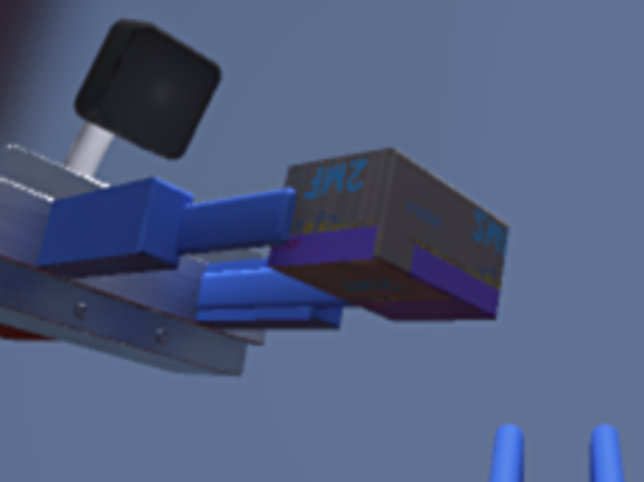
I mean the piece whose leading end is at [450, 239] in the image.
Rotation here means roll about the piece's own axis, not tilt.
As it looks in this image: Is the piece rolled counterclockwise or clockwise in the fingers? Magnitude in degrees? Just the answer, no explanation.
1° clockwise
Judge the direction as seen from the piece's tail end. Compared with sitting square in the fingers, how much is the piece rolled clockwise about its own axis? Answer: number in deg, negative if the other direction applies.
-1
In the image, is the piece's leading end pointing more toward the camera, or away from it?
toward
